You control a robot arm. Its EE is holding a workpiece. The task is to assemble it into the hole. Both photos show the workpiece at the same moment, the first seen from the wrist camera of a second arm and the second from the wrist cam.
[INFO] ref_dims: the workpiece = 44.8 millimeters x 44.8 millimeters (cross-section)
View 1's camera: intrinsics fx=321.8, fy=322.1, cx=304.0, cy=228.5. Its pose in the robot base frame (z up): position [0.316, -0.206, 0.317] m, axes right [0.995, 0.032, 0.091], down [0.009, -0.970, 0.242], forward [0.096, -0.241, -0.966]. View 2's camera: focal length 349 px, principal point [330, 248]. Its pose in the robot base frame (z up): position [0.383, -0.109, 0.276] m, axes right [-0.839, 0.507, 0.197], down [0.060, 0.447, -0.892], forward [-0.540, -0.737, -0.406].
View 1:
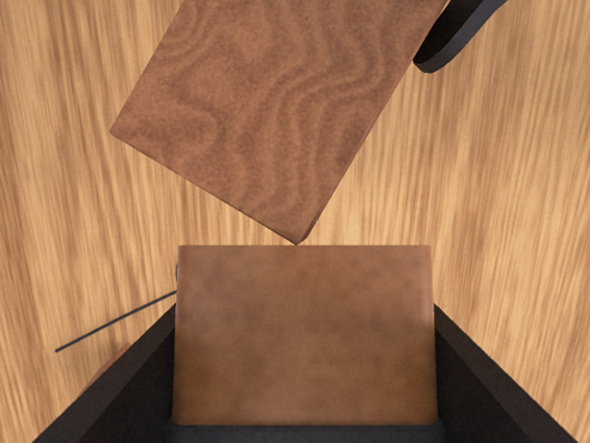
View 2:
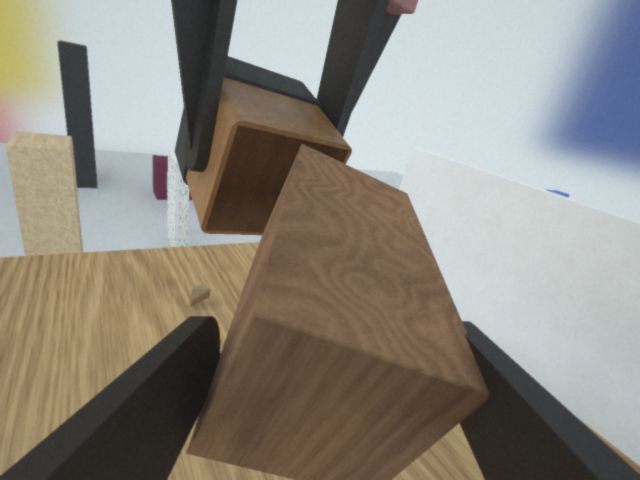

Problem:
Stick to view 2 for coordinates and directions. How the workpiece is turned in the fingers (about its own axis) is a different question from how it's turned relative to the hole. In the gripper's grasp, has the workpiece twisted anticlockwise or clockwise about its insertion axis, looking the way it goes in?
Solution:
Clockwise
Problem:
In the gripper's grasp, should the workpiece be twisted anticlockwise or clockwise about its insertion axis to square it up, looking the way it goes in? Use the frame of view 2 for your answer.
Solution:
Anticlockwise
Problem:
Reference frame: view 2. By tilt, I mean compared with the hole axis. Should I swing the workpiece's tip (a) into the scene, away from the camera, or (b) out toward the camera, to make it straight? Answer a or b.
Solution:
b
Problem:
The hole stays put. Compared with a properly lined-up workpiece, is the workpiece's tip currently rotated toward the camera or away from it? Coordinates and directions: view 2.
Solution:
The tip is rotated 27° away from the camera.
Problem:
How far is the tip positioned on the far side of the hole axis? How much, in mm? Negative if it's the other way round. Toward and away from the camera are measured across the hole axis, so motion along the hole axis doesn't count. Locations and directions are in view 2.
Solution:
14.6
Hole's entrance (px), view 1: [304, 249]
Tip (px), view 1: [231, 199]
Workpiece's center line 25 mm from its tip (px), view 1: [278, 118]
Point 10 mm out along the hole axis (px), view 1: [304, 211]
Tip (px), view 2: [330, 216]
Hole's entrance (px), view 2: [277, 190]
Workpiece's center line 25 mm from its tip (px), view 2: [330, 249]
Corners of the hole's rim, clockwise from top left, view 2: [238, 124], [349, 150], [304, 233], [204, 230]
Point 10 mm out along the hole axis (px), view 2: [286, 206]
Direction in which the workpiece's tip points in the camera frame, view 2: [0.01, -0.54, 0.84]
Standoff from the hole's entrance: 13.5 mm
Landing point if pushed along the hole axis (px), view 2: [318, 195]
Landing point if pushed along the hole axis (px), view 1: [230, 249]
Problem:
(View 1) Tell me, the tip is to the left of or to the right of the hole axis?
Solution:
Left
